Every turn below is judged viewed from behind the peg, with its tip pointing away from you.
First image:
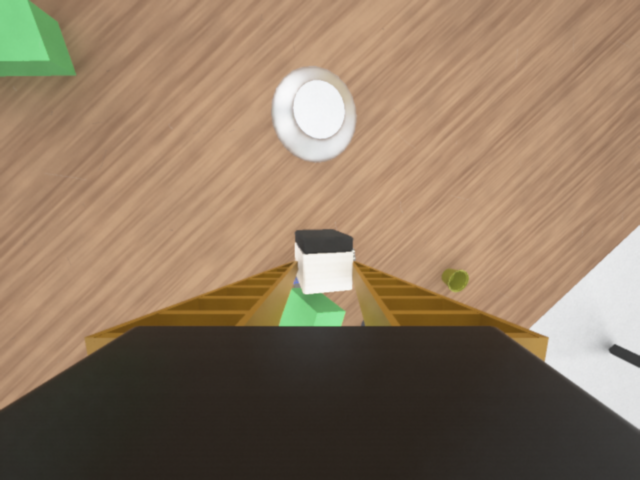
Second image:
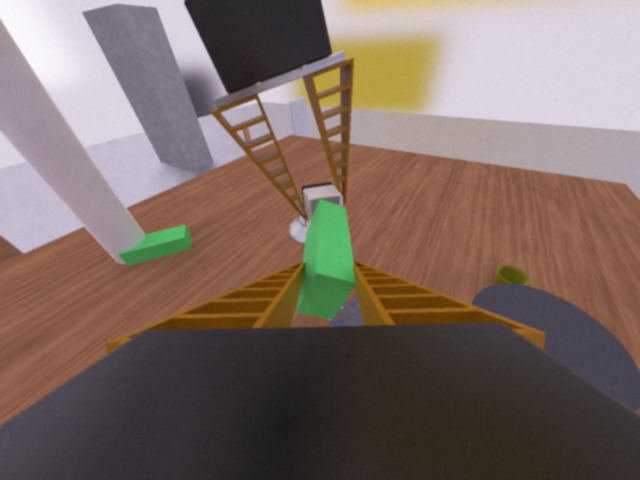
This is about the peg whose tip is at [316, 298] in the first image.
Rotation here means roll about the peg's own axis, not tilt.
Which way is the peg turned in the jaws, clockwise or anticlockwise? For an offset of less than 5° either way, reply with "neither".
clockwise
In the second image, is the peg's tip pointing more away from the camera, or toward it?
away
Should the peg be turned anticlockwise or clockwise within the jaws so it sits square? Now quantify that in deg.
anticlockwise, 22°
